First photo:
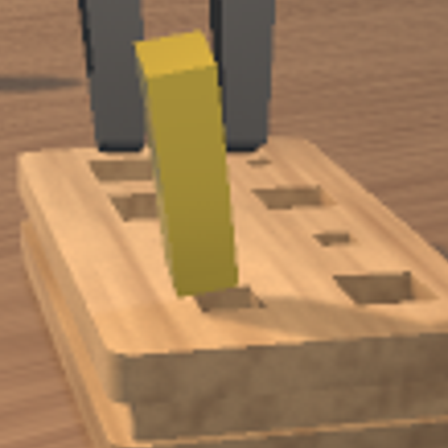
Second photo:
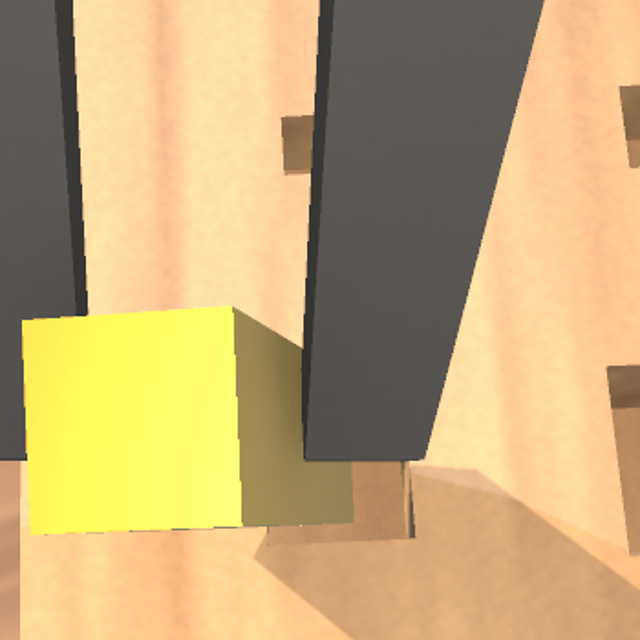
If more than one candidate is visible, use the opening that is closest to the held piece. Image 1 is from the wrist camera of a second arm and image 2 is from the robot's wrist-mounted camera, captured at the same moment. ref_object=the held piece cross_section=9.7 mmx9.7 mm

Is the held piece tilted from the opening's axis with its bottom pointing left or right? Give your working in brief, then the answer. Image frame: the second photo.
Bottom at (277, 452)
30 mm back along its center line: (177, 431)
If it were straight, that would be at (269, 233)
The difference has a component of 89.4 px left
At about 20.01 px/mm, that's 89.4 / 20.01 = 4.5 mm
Its back end leans asin(4.5 / 30) = 9° that way, so its bottom points right
So: Right
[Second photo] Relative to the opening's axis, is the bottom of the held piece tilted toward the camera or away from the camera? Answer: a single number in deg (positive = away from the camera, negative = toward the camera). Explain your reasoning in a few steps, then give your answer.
Bottom at (277, 452)
30 mm back along its center line: (177, 431)
If it were straight, that would be at (269, 233)
The difference has a component of 180.4 px toward the camera
At about 18.15 px/mm, that's 180.4 / 18.15 = 9.9 mm
Its back end leans asin(9.9 / 30) = 19° that way, so its bottom points away from the camera
So: +19
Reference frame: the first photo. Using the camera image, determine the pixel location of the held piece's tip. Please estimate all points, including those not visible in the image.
(201, 272)
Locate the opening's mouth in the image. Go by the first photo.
(226, 298)
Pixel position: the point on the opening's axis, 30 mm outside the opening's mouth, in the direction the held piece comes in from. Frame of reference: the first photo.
(227, 109)
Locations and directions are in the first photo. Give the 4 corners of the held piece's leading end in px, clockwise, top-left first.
(164, 259), (225, 247), (239, 286), (176, 298)
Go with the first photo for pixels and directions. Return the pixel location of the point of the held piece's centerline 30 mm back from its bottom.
(181, 110)
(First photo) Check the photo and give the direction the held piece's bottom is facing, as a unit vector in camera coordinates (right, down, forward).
[0.15, 0.64, 0.75]
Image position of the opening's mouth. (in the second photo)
(337, 473)
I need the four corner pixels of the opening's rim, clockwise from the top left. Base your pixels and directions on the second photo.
(261, 410), (404, 402), (415, 538), (268, 545)
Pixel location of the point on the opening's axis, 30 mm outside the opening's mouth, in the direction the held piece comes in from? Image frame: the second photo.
(346, 269)
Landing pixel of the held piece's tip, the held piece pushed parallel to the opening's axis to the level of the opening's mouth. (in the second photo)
(278, 477)
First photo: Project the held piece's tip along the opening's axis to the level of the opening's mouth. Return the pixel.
(201, 300)
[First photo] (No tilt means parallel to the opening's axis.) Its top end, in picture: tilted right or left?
left
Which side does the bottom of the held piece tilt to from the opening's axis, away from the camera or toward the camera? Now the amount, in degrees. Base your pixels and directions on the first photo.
Away, 21°
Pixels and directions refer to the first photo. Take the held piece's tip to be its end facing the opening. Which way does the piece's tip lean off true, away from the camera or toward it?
Away
